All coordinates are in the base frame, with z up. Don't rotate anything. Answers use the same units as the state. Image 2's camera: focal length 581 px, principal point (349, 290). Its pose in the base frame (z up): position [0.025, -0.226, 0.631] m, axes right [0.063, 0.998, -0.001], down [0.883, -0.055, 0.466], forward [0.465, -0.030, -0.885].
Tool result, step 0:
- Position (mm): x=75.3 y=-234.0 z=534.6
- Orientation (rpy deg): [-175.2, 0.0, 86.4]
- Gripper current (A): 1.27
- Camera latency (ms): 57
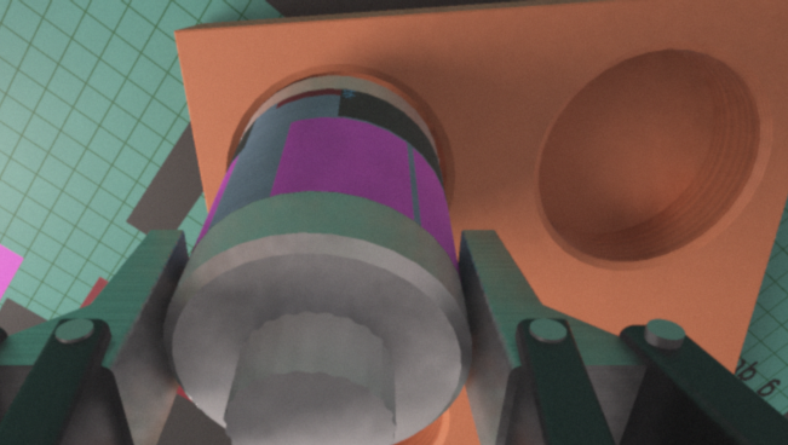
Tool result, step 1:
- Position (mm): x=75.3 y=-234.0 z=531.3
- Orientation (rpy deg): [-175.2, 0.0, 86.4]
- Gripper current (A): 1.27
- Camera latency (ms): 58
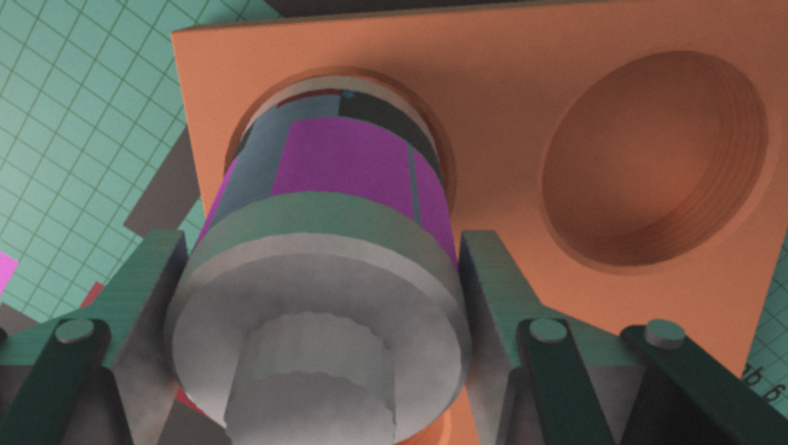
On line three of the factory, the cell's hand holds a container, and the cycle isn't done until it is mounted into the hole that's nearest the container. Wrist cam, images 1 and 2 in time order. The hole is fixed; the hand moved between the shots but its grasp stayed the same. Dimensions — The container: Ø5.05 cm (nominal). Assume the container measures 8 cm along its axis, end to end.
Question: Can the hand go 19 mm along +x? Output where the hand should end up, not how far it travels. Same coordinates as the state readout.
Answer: x=94.3 y=-234.0 z=531.3
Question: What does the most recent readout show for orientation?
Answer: [-175.2, 0.0, 86.4]
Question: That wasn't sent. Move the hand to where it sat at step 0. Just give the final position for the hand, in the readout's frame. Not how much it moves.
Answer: x=75.3 y=-234.0 z=534.6
